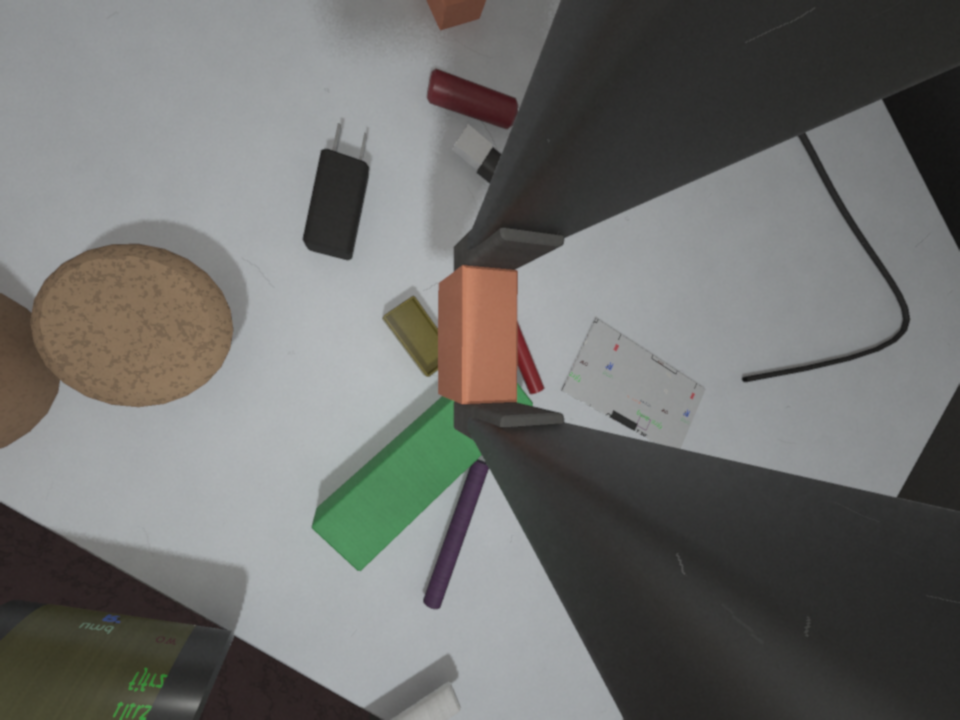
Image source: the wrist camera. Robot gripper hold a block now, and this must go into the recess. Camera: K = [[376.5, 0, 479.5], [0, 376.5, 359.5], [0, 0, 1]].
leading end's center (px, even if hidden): [460, 339]
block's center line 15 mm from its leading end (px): [475, 337]
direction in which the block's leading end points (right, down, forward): [-0.35, -0.02, 0.94]

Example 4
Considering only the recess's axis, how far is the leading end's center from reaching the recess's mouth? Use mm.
Can't tell exactly from nearly end-on: probably 67 to 88 mm. A side view would settle it.
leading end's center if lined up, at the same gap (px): [459, 330]
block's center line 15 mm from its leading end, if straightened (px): [473, 338]
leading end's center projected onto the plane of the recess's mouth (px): [421, 342]

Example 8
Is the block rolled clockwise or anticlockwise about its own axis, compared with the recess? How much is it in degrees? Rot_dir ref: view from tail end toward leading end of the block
36 degrees clockwise

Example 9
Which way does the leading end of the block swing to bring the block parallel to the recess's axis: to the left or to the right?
right

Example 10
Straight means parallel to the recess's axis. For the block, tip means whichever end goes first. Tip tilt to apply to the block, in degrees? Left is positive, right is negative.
-2°

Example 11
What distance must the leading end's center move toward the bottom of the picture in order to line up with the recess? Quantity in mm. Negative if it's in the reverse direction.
-2.8

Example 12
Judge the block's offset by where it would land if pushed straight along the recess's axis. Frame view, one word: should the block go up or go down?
up

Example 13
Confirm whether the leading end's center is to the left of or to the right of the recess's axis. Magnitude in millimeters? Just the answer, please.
0.4 mm right
